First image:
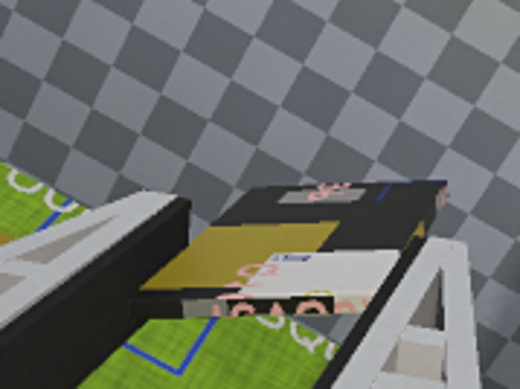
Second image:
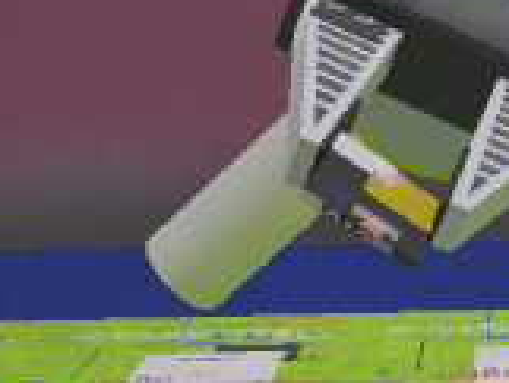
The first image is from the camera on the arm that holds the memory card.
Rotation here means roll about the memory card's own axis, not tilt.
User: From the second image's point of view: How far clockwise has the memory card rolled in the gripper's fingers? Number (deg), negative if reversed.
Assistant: 11

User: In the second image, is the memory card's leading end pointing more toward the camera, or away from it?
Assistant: toward

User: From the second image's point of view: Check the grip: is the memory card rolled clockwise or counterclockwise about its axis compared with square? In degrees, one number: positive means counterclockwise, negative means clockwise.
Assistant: -11

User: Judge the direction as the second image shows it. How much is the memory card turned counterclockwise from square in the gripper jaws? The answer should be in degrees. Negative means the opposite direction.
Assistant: -11

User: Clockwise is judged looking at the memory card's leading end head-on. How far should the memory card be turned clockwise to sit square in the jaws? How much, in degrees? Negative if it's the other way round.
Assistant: -11
